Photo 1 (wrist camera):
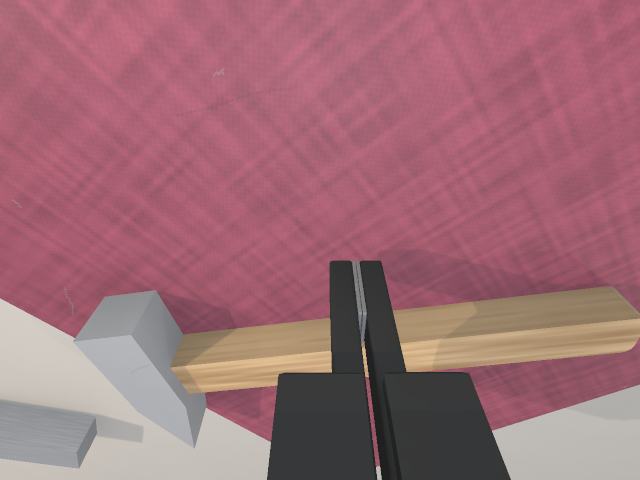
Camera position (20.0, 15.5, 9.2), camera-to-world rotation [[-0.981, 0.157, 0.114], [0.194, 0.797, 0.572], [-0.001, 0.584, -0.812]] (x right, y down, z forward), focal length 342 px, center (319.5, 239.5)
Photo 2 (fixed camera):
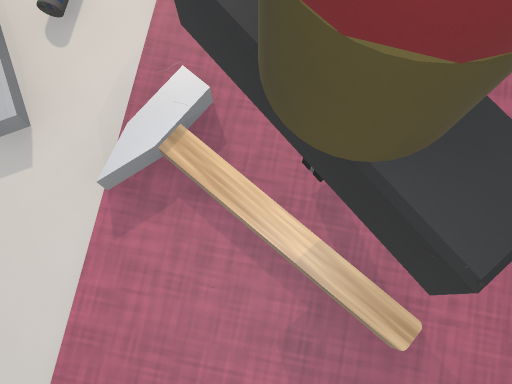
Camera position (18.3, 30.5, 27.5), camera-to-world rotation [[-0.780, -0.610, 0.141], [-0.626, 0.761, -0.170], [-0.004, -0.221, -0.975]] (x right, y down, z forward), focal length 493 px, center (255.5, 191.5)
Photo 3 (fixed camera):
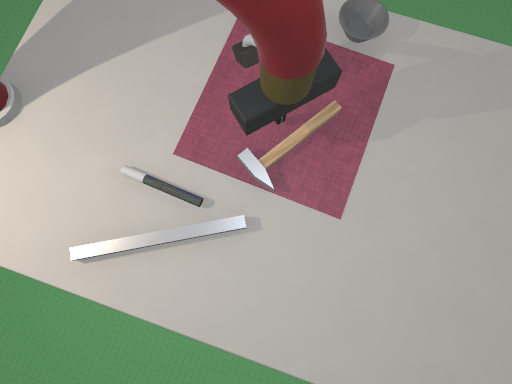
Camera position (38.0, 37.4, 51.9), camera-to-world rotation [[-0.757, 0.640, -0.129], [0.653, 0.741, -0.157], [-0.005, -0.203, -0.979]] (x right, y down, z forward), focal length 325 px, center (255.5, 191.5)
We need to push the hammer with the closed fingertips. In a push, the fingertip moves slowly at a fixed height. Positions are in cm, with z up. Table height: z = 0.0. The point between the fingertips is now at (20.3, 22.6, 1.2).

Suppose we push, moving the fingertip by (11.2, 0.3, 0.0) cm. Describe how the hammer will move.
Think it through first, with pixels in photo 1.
The push goes from (354, 275) to (41, 328).
In photo 1, it goes mostly left.
The center of mass is at (184, 365). Projected to the push's height, it's at (182, 370).
The push's line passes above the center of mass.
Pushing left, above the center of mass, turns it counterclockwise.
Answer: It slides, and turns counterclockwise by about 40° (seen from above).

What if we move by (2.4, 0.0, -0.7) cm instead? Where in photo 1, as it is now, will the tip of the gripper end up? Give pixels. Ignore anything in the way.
(282, 270)

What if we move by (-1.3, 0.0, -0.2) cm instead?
(397, 266)
